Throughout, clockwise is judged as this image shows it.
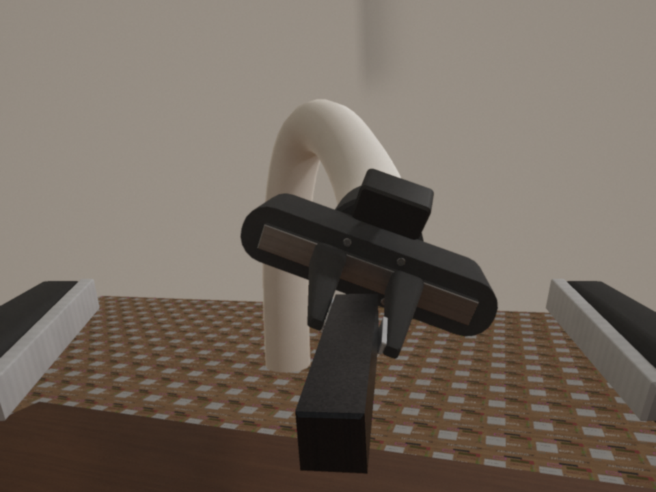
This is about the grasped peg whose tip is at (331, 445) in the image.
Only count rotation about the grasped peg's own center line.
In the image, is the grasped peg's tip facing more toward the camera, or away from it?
Toward
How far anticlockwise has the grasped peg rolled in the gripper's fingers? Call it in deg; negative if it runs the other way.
22
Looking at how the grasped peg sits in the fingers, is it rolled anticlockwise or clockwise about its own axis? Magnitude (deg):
22° anticlockwise
